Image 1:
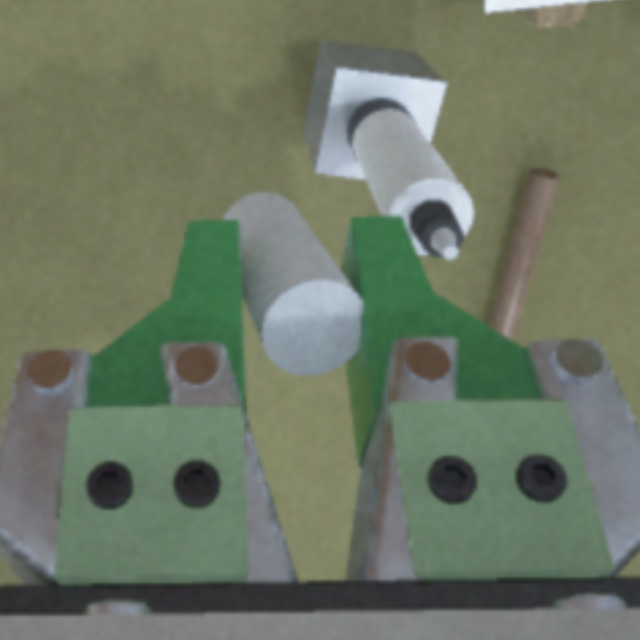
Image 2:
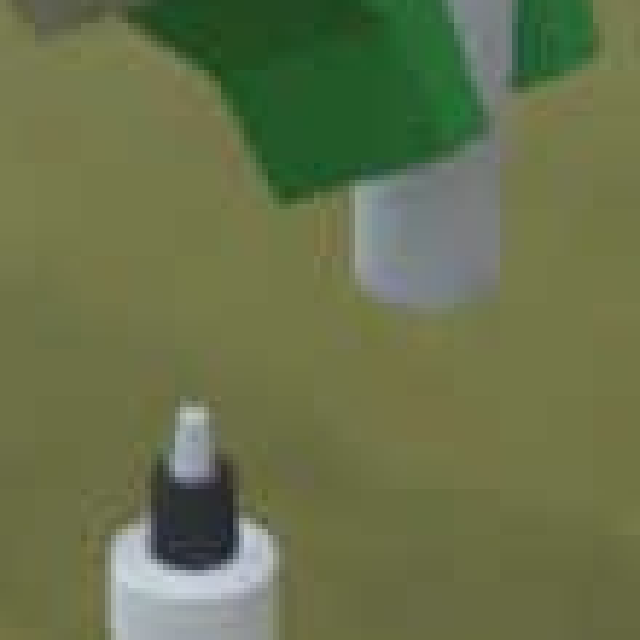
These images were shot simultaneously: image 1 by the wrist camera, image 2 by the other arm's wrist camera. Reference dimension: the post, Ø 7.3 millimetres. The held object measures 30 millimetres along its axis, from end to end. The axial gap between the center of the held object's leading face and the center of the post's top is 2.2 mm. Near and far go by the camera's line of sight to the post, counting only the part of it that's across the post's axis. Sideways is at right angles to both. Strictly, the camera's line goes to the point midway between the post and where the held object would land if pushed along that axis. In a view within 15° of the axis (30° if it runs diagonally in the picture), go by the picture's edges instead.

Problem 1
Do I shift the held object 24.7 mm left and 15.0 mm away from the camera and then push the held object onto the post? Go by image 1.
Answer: No. That move goes the wrong way. Tilt the held object's rear end 9° left, pivoting on its leading end. Shift the held object 24.7 mm right and 15.0 mm away from the camera. Then push it straight on.
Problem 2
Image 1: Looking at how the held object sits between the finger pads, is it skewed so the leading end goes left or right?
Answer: Left
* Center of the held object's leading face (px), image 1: [260, 231]
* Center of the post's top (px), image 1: [450, 252]
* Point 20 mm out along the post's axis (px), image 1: [490, 322]
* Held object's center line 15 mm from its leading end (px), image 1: [284, 274]
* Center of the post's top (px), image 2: [193, 414]
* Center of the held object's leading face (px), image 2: [427, 271]
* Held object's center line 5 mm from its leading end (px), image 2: [429, 219]
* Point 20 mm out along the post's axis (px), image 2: [191, 167]
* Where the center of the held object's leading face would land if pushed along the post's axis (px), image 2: [426, 295]
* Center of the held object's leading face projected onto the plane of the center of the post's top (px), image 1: [259, 225]
